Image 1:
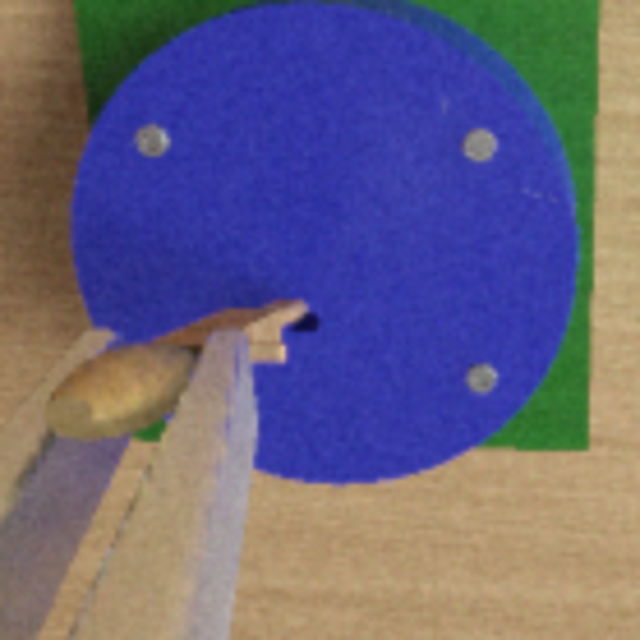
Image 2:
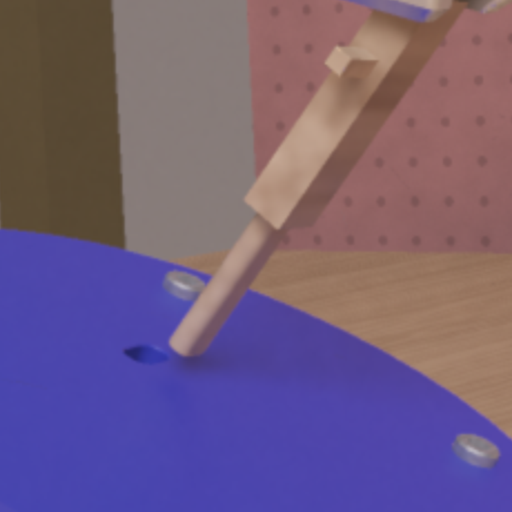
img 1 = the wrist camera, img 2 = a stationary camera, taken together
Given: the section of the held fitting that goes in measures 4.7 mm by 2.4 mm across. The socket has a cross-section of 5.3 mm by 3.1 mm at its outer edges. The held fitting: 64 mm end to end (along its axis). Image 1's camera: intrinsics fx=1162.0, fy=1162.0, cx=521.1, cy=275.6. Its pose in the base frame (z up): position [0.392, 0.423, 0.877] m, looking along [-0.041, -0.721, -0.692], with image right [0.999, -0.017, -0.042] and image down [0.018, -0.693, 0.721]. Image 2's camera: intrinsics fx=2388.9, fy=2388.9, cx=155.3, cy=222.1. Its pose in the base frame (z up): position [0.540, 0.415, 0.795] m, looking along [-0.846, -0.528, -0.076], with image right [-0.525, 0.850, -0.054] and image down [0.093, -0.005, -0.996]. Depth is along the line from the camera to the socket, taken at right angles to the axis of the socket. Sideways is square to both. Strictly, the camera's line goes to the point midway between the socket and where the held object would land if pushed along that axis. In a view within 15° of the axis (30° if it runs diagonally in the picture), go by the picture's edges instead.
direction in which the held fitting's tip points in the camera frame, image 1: [0.11, -0.12, 0.99]
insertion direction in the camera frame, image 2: [-0.33, 0.90, 0.30]
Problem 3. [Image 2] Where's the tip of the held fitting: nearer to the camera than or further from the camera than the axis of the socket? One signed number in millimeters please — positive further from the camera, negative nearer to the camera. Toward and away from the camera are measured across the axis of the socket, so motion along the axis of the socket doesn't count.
-0.8
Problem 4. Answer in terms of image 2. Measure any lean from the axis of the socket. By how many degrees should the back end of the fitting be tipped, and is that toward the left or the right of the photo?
13°, toward the left.
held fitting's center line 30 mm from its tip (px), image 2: (365, 86)
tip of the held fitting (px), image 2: (185, 347)
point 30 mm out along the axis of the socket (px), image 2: (256, 57)
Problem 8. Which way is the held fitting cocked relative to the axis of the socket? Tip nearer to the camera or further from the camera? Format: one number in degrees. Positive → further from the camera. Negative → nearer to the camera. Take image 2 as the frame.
2
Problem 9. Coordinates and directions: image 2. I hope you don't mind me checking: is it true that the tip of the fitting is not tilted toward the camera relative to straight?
Yes
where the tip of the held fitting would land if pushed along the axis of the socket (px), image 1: (294, 301)
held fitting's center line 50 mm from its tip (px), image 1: (140, 382)
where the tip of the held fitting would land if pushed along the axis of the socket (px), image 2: (177, 368)
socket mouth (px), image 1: (300, 322)
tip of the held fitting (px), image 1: (290, 307)
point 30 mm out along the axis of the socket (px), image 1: (245, 415)
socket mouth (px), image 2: (146, 353)
